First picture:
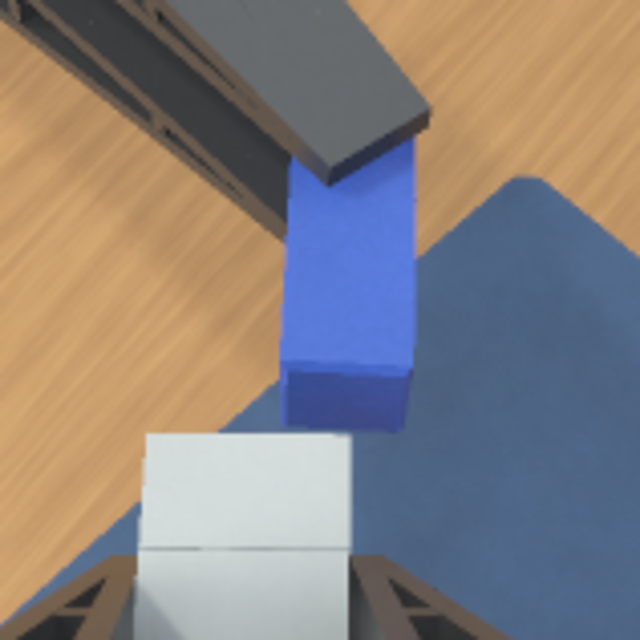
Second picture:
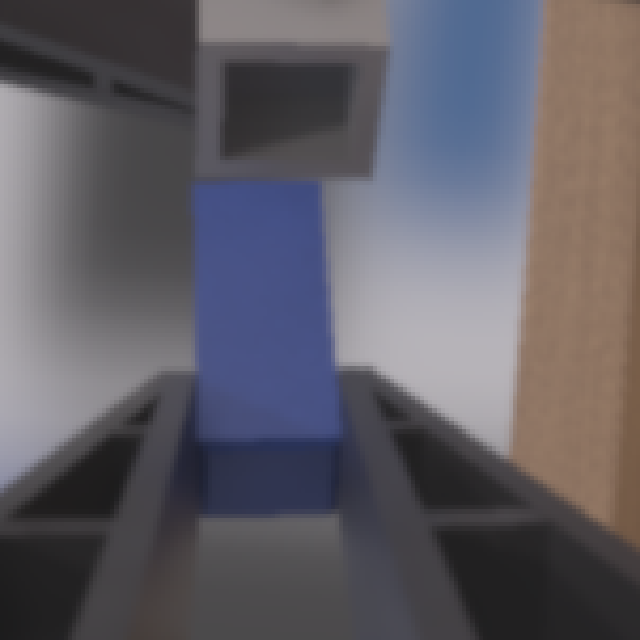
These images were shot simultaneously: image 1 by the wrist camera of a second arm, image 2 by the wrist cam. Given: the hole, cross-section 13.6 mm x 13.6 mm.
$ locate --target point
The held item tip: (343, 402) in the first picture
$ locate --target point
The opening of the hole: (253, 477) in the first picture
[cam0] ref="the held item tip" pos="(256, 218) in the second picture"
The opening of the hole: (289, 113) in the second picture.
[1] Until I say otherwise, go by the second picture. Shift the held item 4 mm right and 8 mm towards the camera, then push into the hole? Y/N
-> No. Twist the held item 2° clockwise, as seen from its tail end. Then make that move, and guide it straight in.
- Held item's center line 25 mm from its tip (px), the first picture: (350, 195)
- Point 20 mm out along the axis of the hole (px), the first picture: (259, 300)
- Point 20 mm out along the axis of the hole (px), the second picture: (294, 258)
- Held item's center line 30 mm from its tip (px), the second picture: (268, 463)
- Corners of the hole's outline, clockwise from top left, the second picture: (223, 60), (362, 64), (350, 162), (220, 159)
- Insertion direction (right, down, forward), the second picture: [-0.04, -0.79, 0.62]
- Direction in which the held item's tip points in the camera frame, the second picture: [-0.06, -0.80, 0.60]
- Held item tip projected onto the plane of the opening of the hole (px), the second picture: (255, 173)
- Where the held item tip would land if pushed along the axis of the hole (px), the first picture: (342, 464)
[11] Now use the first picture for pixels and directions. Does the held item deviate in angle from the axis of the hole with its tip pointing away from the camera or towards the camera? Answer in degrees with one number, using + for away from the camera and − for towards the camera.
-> -1
